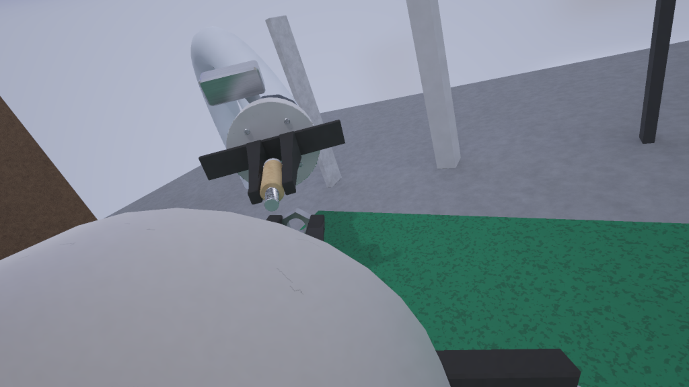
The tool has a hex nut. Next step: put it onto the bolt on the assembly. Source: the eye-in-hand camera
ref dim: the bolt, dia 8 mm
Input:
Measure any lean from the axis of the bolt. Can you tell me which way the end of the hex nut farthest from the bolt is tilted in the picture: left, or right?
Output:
Left

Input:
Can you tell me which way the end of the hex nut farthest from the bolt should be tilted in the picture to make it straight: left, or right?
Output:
Right

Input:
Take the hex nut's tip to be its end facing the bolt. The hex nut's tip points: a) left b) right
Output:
b

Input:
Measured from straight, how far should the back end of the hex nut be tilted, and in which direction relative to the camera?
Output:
8°, away from the camera

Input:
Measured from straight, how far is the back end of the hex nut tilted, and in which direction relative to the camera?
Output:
8°, toward the camera

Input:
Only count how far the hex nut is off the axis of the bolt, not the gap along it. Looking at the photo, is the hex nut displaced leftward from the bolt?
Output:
No

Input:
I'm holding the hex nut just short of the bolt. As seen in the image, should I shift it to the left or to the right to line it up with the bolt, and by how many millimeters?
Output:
To the left, 13.1 mm

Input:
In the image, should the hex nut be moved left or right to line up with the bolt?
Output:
Left

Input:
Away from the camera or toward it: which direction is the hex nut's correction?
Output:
Away from the camera.

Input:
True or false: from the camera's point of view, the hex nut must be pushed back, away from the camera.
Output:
True

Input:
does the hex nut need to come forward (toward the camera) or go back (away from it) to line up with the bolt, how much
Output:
back, 1.2 mm
